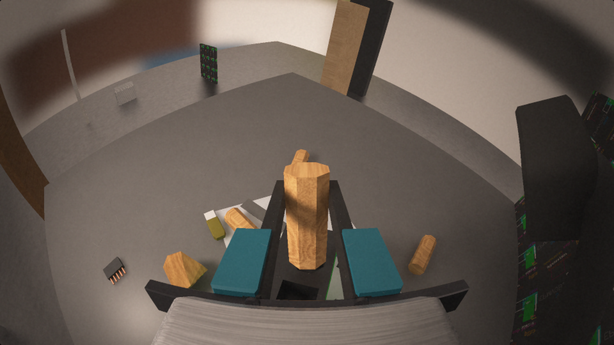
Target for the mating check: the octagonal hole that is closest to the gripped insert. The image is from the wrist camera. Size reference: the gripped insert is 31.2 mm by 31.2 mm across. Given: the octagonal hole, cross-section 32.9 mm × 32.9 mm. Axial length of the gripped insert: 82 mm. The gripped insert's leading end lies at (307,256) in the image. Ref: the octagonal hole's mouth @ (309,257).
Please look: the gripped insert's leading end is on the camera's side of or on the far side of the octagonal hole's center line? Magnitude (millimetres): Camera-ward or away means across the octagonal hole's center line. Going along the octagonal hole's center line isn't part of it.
camera's side, 14.3 mm
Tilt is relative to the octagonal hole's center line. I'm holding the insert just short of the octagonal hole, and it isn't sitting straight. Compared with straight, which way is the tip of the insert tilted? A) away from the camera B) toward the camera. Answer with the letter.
B
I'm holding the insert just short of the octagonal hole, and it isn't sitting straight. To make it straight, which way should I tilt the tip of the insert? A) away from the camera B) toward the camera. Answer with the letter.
A
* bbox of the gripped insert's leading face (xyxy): [289, 245, 325, 269]
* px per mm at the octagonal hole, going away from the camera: 0.9
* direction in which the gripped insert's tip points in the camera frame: [0.01, 0.94, 0.35]
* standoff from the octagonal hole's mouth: 30.2 mm
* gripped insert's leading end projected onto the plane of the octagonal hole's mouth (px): (307,269)
